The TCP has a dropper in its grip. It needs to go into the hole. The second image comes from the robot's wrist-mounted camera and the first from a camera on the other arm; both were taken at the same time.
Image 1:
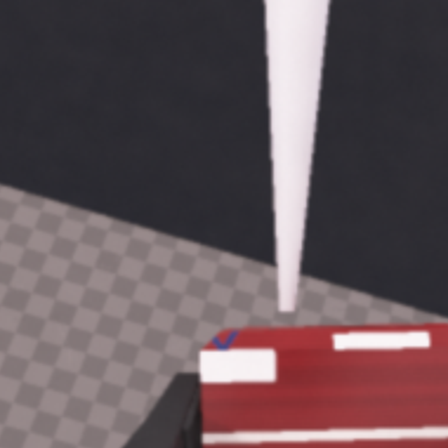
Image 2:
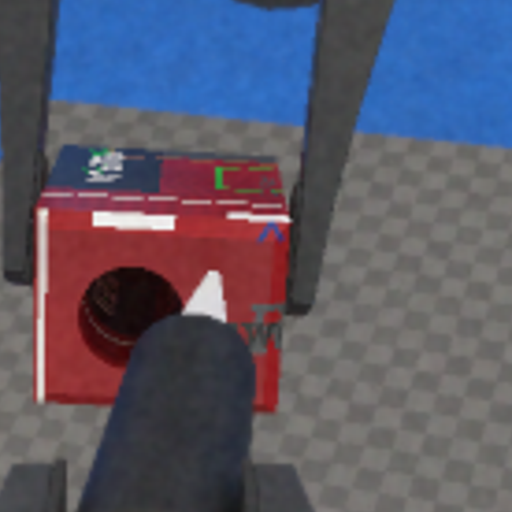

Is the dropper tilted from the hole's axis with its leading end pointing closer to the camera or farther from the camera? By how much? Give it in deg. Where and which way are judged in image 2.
Farther, 1°
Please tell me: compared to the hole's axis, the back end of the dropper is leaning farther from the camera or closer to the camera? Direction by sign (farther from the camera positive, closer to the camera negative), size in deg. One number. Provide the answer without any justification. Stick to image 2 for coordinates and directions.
-1
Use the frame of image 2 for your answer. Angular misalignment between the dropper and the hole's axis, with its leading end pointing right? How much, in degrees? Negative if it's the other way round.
+3
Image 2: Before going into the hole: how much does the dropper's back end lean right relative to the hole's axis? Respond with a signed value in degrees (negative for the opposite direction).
-3
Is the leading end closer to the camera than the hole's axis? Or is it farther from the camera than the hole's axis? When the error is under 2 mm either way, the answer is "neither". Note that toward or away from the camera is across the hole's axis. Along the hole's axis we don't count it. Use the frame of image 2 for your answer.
Closer
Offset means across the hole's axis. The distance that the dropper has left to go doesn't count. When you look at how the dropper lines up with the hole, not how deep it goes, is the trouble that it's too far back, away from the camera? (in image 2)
No
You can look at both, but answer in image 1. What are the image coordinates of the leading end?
(287, 310)
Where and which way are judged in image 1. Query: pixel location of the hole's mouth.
(371, 326)
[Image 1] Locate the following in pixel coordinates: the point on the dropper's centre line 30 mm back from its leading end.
(294, 86)
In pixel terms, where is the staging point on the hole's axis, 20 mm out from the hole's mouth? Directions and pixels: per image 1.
(369, 186)
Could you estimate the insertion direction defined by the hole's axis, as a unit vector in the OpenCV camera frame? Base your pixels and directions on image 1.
[0.02, 1.00, 0.09]
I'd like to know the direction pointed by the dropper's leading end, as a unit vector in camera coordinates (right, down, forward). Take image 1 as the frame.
[-0.04, 0.99, 0.11]
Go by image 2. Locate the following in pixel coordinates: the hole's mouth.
(131, 318)
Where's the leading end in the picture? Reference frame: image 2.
(213, 276)
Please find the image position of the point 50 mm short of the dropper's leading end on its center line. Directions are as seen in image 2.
(193, 368)
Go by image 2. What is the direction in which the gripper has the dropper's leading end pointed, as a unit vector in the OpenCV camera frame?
[0.05, -0.36, 0.93]
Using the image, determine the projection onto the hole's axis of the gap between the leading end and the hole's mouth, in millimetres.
2.5 mm
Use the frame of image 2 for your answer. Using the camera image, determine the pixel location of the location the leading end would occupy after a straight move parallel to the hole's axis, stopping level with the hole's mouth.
(213, 272)
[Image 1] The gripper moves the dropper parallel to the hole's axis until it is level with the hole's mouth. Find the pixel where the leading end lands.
(287, 329)
